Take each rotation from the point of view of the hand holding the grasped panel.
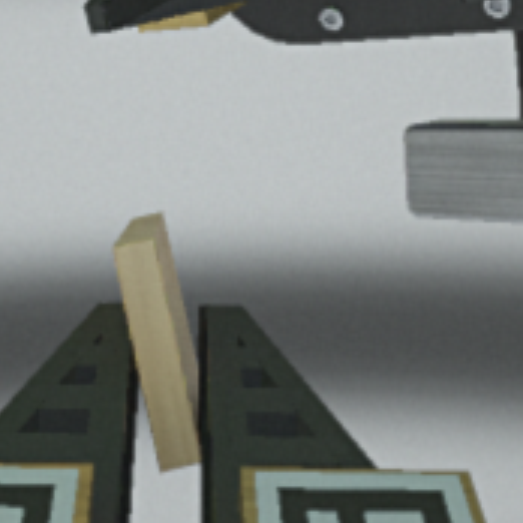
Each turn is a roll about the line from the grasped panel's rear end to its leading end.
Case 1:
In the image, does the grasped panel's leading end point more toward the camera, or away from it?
Away

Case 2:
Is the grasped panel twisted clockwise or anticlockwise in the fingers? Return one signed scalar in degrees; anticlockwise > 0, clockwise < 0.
+14
